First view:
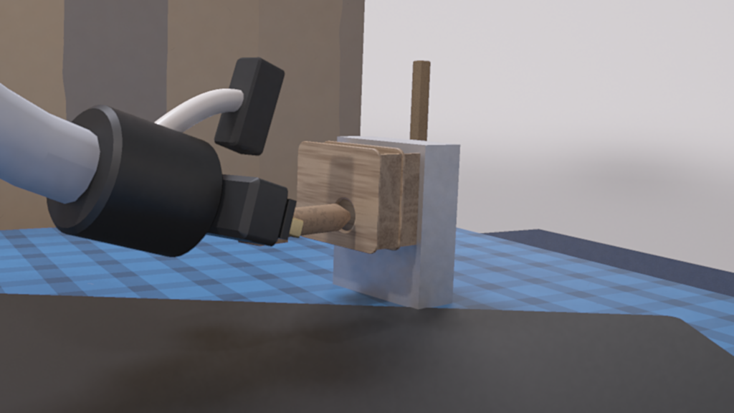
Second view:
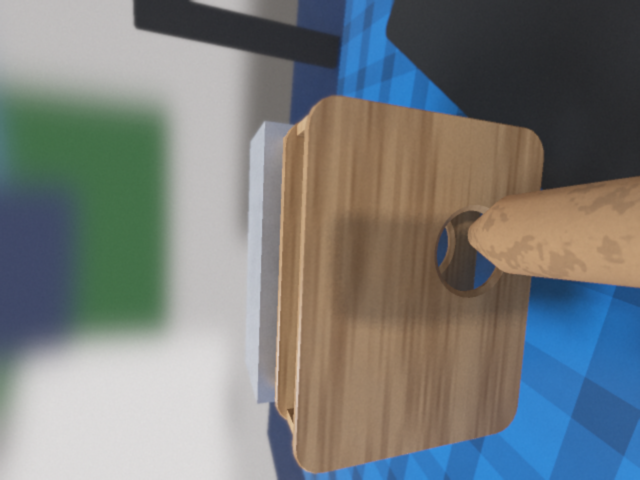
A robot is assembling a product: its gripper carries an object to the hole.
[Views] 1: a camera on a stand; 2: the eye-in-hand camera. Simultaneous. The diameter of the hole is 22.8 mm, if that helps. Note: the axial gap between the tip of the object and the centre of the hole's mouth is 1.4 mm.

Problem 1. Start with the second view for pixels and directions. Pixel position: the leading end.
[478, 234]

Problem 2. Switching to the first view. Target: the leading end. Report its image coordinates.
[347, 216]

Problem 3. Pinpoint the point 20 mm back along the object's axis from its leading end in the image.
[326, 218]

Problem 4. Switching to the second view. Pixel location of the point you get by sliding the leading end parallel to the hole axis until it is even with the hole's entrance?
[474, 234]

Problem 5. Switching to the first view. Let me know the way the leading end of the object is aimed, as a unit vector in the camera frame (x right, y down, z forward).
[0.69, -0.07, 0.72]

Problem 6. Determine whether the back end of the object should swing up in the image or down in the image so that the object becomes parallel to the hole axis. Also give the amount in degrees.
1° up

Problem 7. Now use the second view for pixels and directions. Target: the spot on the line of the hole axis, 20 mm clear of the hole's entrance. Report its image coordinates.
[541, 262]

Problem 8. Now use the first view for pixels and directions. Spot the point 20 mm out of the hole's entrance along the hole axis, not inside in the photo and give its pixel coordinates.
[321, 217]

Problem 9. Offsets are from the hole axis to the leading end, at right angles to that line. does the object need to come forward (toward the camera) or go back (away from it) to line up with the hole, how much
back, 4.7 mm

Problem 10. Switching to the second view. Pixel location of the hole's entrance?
[473, 251]

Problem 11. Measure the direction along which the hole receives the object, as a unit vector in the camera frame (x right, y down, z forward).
[-0.33, -0.10, 0.94]

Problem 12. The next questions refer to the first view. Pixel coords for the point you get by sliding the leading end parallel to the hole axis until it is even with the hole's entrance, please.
[348, 216]

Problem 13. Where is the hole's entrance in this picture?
[344, 215]

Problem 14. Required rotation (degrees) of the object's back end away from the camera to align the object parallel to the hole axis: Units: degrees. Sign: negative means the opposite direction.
4

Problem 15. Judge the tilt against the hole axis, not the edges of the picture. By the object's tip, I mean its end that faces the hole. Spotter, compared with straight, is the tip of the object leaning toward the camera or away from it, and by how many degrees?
Away from the camera, 4°
